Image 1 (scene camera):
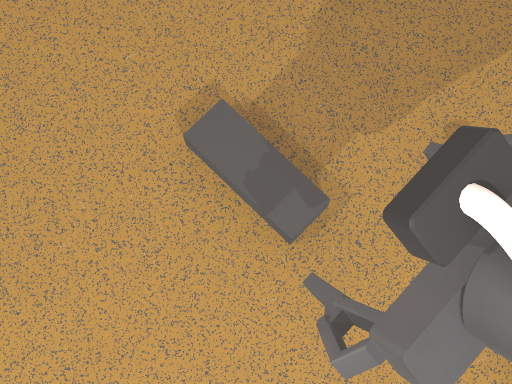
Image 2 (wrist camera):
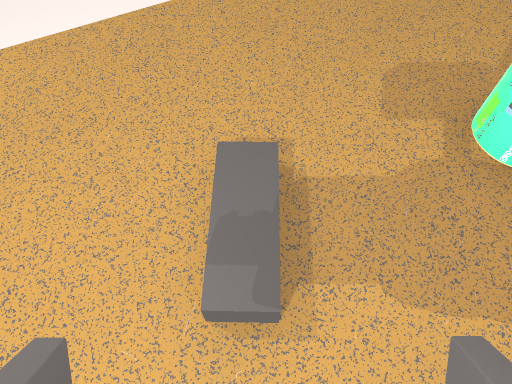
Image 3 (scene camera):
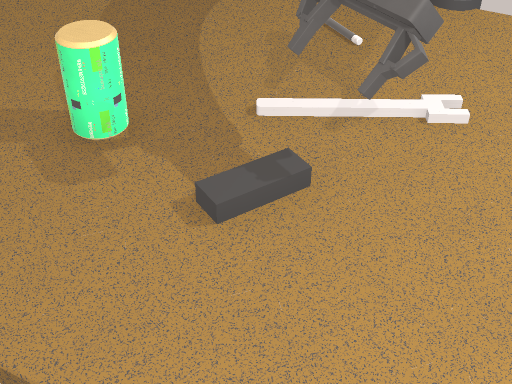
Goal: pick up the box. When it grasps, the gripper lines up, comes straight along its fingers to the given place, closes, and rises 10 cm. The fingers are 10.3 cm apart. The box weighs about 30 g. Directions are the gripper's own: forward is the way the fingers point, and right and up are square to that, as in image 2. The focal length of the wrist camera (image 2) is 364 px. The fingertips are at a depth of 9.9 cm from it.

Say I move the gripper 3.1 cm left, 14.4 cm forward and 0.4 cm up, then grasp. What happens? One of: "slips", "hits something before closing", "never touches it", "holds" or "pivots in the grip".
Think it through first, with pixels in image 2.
Open fingertips: (131, 207) and (288, 206)
Their height above the table: 1.2 cm
Way in: clear.
The fingers overlap it by 2.6 cm from their tips.
Width at the pads: 4.2 cm
Once gripped, the pads press on it head-on.
Weight: about 30 g
Center of mass: (245, 224)
The pads can hold that.
Answer: holds
